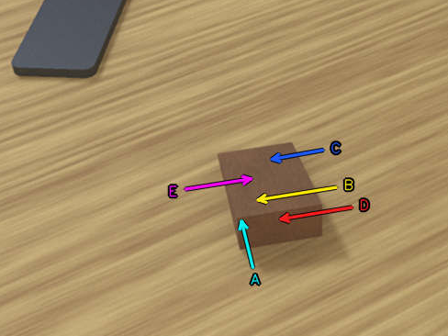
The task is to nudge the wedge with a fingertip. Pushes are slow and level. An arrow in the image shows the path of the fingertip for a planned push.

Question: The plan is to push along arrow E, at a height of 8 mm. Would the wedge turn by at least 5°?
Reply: Yes.
